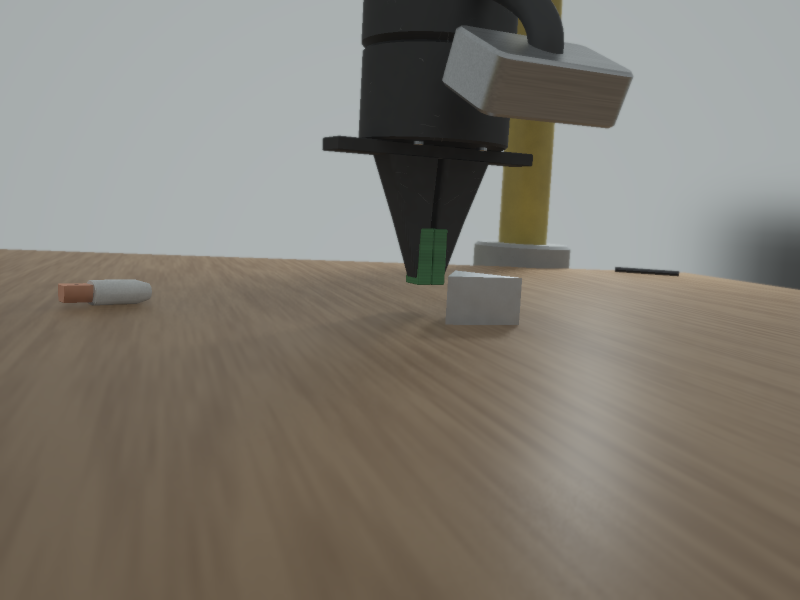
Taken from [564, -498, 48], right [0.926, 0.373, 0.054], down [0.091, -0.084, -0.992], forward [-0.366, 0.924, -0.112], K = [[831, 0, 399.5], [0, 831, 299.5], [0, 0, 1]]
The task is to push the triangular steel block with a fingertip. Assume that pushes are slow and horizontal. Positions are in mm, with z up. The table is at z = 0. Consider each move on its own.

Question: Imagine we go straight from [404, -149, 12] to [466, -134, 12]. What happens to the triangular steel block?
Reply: It slides, and turns clockwise by about 65° (seen from above).

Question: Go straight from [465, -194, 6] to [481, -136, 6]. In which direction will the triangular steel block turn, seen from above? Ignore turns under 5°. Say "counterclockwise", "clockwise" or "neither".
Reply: counterclockwise

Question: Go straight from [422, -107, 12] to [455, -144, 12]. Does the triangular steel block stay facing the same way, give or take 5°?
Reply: Yes.

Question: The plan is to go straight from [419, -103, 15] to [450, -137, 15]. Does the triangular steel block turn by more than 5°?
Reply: No.

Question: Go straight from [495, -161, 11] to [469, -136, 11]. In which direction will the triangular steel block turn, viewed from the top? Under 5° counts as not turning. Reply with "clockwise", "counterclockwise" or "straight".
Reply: counterclockwise

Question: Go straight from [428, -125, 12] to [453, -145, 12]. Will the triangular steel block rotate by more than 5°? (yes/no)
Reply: yes

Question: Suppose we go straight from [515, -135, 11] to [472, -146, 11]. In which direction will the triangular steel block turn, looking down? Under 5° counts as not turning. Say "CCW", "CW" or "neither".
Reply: neither

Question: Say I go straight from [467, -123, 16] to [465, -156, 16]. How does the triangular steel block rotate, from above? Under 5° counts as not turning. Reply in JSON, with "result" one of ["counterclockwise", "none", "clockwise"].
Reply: {"result": "clockwise"}
